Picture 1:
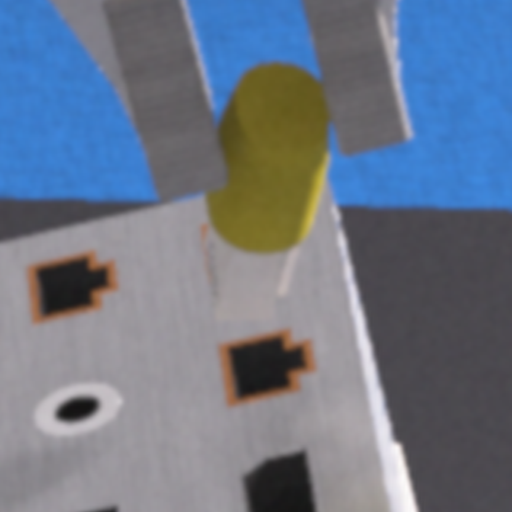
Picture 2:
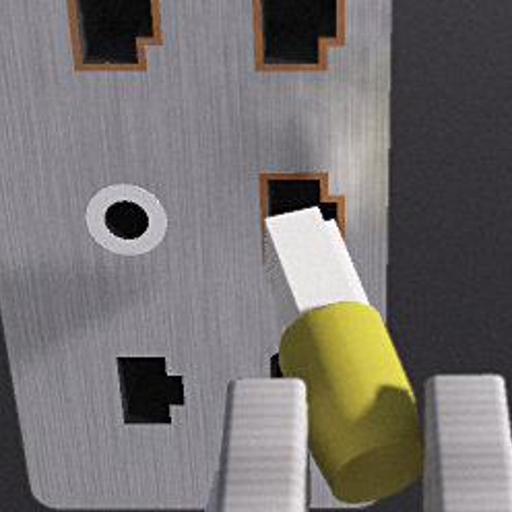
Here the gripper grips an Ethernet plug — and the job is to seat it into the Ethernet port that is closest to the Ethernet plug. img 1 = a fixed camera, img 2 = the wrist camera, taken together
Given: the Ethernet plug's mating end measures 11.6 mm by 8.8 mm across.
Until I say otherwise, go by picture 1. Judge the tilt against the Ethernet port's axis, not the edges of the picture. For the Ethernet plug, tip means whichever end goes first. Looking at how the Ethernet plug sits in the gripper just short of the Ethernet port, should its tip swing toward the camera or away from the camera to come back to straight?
Its tip should swing 25° toward the camera.
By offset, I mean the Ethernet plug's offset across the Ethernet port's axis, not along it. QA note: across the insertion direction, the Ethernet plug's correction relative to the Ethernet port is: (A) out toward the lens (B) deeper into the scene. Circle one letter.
A
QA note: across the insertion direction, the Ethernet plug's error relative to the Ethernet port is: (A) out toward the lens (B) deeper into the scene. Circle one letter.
B
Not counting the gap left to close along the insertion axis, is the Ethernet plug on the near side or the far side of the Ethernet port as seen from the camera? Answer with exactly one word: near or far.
far
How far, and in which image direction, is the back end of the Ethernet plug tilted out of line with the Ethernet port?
17° to the right
